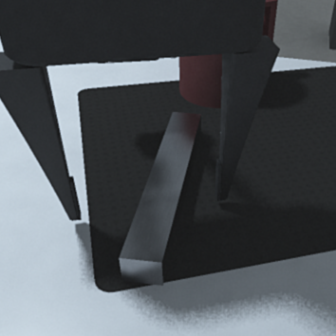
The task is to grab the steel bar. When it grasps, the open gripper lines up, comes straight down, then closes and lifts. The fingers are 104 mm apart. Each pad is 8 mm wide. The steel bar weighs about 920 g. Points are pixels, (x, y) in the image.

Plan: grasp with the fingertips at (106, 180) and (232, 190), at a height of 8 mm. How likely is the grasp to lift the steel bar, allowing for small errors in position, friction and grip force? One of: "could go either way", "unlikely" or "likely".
likely
